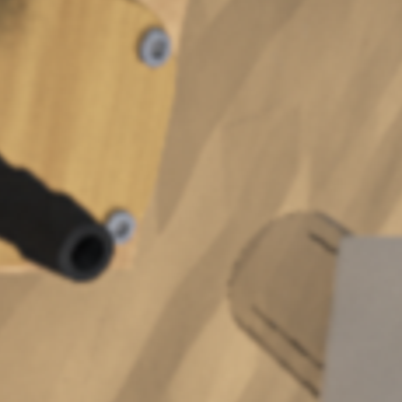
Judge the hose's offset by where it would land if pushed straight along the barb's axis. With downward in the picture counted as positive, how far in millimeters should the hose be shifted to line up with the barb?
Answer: +8.0 mm
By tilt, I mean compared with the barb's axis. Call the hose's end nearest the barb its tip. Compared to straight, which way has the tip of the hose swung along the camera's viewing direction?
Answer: Away from the camera
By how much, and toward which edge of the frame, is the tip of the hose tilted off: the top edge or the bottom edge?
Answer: 7° toward the top edge
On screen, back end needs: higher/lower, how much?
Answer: Higher, 7°
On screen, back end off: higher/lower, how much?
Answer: Lower, 7°
